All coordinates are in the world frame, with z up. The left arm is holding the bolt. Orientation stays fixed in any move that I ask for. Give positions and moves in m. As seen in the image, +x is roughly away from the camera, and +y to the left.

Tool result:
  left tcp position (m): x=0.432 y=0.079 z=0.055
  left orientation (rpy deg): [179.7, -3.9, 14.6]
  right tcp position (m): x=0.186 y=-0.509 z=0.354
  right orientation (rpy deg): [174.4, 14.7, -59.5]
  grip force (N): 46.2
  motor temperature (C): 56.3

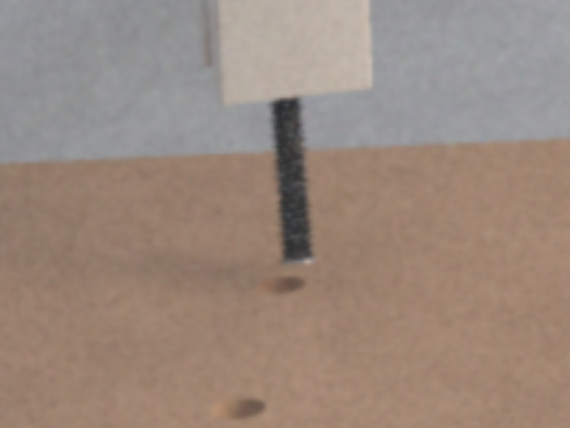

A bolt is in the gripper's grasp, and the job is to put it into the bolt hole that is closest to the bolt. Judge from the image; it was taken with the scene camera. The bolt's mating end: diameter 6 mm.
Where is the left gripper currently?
x=0.432 y=0.079 z=0.055
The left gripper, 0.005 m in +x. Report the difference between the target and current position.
x=0.005 y=0.000 z=0.000
